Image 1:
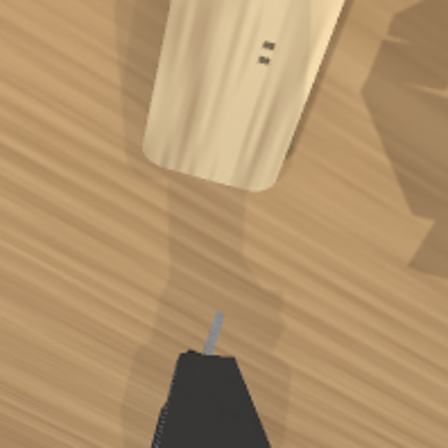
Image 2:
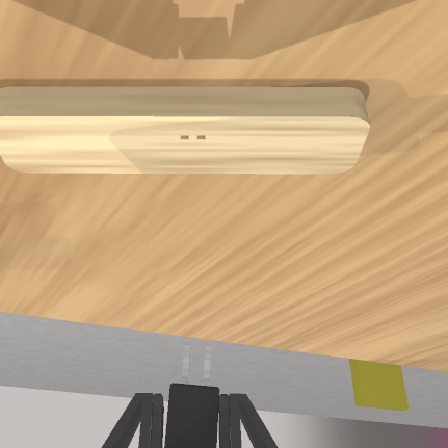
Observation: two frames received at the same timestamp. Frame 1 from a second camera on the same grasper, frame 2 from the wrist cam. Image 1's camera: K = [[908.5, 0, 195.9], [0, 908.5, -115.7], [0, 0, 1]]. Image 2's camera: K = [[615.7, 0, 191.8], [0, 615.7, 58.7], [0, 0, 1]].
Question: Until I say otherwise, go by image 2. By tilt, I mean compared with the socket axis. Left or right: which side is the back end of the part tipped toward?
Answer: Left
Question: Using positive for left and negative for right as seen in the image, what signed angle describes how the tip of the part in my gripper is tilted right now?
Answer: -4.1°
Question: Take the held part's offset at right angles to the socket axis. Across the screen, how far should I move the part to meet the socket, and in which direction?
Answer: 1.3 mm to the left
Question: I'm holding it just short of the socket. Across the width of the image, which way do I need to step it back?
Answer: To the left.
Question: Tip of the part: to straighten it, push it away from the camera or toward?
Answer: Away
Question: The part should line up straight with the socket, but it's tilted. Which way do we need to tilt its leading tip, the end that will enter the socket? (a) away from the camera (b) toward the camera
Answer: a
